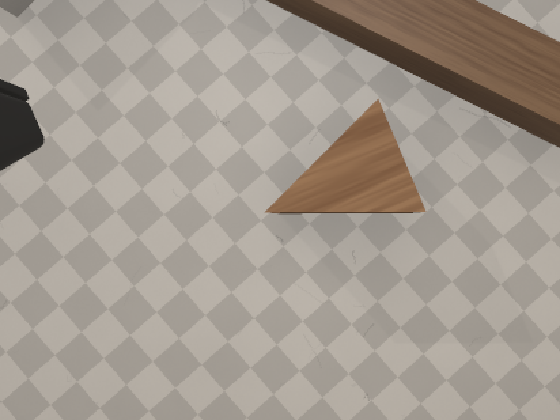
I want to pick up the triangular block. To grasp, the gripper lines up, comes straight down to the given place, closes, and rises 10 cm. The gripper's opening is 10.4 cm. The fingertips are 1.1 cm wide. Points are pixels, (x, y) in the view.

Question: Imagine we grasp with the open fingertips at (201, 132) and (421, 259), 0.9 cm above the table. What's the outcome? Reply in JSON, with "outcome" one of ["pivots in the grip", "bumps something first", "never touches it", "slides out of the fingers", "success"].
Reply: {"outcome": "success"}
